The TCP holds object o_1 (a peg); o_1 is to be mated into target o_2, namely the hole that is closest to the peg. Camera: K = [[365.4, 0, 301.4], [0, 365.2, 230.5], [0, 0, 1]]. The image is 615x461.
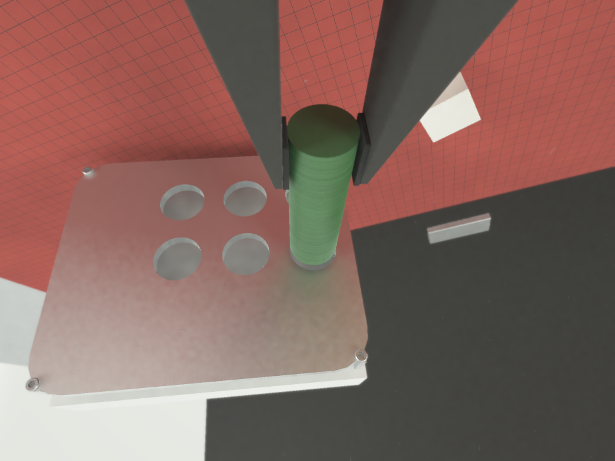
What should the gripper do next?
It's lined up and straight, so slide it straight in.
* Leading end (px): [313, 244]
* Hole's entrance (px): [312, 248]
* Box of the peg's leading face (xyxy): [290, 224, 336, 265]
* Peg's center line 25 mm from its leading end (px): [315, 219]
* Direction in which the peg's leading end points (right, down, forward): [-0.02, 0.50, 0.87]
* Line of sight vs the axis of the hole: 27 deg
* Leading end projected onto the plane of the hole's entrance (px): [312, 248]
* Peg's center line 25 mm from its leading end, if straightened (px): [315, 219]
